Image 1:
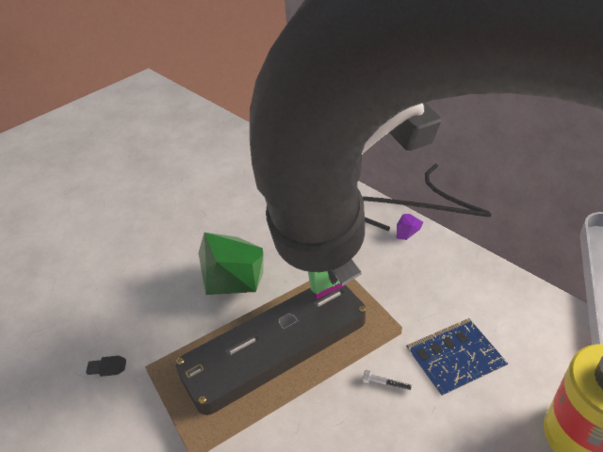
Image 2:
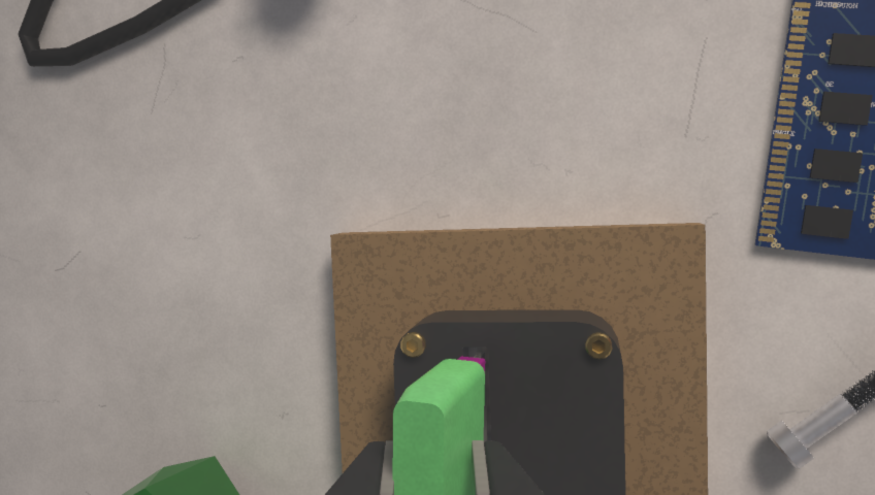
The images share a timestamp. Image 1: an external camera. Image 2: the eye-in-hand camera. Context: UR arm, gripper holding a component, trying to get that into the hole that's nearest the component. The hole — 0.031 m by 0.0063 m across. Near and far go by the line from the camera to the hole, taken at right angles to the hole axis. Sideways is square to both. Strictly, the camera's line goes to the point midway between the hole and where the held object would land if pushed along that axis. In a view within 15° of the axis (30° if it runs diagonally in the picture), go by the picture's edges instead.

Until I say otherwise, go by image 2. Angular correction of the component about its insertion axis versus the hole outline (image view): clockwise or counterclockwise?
counterclockwise

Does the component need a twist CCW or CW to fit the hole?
It needs a 3° twist CCW.

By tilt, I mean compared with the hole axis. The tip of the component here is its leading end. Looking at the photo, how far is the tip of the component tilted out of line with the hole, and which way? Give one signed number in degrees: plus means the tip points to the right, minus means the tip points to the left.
6°

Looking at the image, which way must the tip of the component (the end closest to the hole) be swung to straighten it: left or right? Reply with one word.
left

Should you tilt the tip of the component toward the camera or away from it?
away
